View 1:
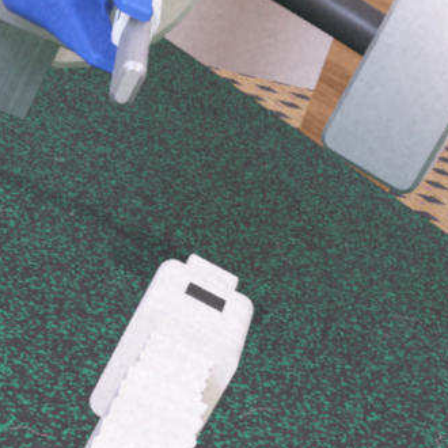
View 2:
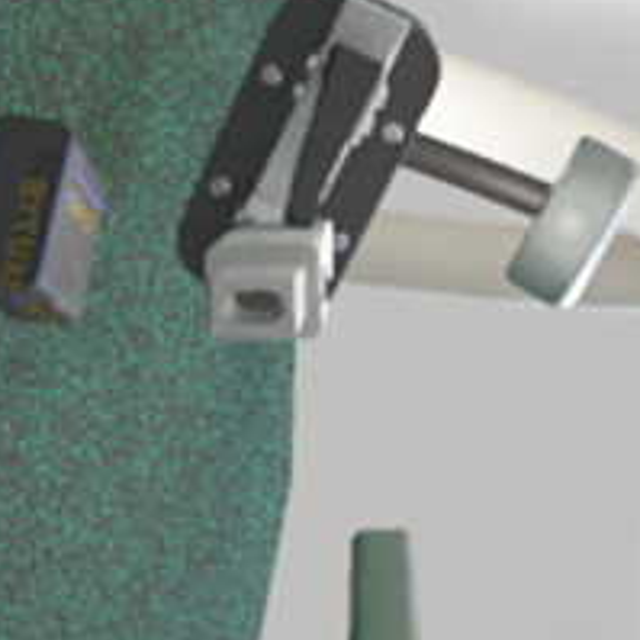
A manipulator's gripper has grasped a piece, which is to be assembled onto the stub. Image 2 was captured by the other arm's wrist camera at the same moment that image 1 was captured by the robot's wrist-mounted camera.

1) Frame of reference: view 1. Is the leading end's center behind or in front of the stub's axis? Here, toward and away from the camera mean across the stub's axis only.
behind
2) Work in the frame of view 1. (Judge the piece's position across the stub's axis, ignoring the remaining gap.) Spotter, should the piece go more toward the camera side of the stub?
Yes
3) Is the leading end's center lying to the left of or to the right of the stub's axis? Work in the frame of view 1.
right
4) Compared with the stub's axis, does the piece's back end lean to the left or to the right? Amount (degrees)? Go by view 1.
9° left
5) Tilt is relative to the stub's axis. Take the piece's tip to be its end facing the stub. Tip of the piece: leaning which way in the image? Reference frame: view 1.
Right
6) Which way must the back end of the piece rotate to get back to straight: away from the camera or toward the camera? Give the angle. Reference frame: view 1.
Away from the camera, 5°
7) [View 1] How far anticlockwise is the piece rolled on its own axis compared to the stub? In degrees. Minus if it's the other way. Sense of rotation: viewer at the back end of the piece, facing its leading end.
1
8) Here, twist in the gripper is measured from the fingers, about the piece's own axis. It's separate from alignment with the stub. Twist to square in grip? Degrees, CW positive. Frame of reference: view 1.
-27°
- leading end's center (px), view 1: (197, 298)
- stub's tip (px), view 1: (127, 86)
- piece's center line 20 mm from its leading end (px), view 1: (177, 347)
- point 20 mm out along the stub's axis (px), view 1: (121, 125)
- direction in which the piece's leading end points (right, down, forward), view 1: [0.10, -0.33, 0.94]
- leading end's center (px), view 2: (253, 307)
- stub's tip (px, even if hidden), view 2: (383, 538)
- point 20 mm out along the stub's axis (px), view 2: (381, 463)
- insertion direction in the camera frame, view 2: [0.00, 0.37, -0.93]
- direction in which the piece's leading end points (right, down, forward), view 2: [-0.02, 0.20, -0.98]
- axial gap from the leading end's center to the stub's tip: 27 mm
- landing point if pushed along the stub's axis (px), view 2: (232, 385)
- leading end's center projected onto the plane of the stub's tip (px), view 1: (196, 230)
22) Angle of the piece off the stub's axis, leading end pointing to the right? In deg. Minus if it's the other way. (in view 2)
-2
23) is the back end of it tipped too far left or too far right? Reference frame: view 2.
right
